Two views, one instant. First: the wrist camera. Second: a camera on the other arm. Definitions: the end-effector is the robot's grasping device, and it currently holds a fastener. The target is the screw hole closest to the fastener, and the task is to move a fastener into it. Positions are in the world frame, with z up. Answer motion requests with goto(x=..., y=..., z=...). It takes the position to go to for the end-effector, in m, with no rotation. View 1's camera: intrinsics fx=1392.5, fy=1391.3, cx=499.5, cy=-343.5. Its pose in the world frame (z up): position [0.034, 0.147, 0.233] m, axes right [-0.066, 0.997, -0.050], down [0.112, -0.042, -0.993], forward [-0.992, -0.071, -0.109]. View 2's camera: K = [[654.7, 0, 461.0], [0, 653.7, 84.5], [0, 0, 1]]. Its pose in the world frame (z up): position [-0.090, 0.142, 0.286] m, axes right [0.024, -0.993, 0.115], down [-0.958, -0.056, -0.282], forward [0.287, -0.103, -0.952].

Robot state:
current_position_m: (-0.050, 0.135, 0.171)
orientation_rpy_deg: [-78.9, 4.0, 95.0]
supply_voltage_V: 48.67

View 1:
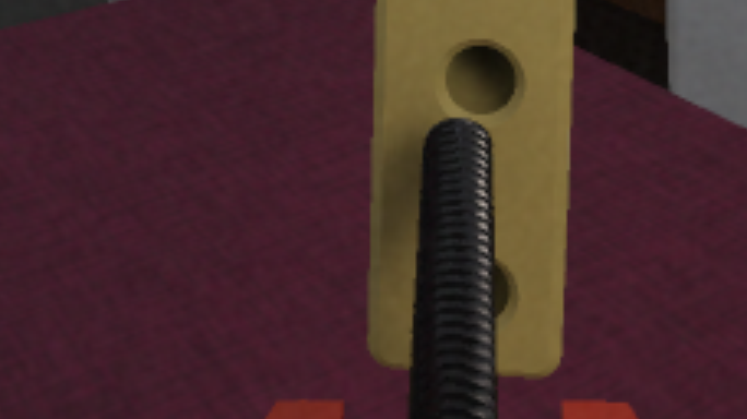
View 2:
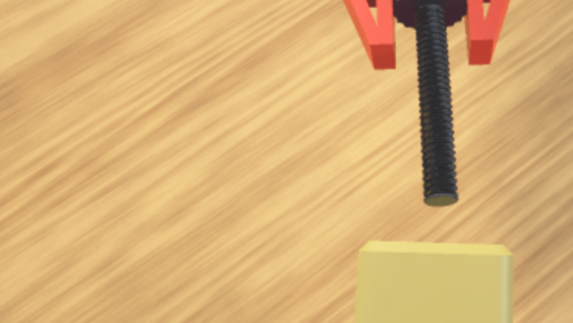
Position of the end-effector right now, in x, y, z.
(-0.050, 0.135, 0.171)
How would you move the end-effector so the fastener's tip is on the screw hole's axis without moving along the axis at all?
goto(x=-0.050, y=0.136, z=0.174)
